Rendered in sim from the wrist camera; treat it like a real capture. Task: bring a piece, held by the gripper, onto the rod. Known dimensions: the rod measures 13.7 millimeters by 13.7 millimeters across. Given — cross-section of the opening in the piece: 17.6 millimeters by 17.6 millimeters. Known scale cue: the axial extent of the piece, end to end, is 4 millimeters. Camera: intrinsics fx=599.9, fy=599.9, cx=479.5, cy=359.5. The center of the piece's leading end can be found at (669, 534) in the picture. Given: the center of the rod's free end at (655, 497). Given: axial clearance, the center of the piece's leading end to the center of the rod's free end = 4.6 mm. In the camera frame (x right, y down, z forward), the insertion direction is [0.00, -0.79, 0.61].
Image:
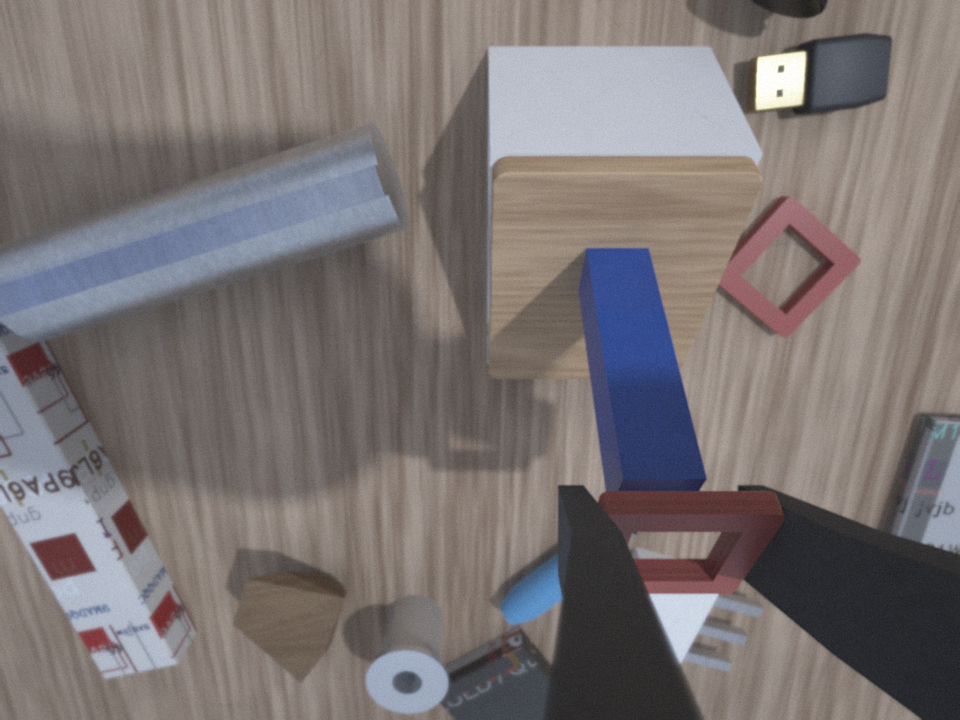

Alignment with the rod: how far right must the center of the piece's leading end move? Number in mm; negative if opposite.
-1.1

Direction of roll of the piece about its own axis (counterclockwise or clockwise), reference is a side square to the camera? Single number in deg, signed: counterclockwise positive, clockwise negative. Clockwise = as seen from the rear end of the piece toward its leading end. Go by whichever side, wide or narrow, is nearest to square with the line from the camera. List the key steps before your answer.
Across its leading end, its midline runs from (589, 534) to (749, 534)
Square to the camera, that would run from (590, 547) to (753, 520)
So it's rolled about 19° clockwise
So: -19

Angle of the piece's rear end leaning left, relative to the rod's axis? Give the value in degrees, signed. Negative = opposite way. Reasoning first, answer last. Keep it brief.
Leading end at (669, 534)
10 mm back along its center line: (683, 590)
If it were straight, that would be at (681, 593)
The difference has a component of 2.6 px right
At about 6.36 px/mm, that's 2.6 / 6.36 = 0.4 mm
Its rear end leans asin(0.4 / 10) = 2° that way, so its leading end points left
So: -2

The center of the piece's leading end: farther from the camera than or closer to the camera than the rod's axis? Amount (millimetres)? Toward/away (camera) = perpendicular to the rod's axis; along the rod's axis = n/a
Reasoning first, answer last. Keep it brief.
Leading end at (669, 534), rod at (655, 497)
Gap along the axis ≈ 4.6 mm
Pushed straight on, it lands at (664, 509)
Its miss has a component of 13.5 px farther from the camera
Scale that way ≈ 2.33 px/mm
Offset = 13.5 / 2.33 = 5.8 mm
So: farther, 5.8 mm

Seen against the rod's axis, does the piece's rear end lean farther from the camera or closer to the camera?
closer

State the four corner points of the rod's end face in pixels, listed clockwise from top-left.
(622, 479), (707, 479), (684, 513), (608, 513)

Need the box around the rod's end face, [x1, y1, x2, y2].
[608, 479, 707, 513]

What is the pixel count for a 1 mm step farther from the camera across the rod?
2.4

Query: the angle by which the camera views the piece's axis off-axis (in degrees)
62°

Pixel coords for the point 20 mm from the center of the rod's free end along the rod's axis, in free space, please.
(678, 619)

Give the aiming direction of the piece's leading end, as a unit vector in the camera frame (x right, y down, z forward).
[0.00, -0.71, 0.71]
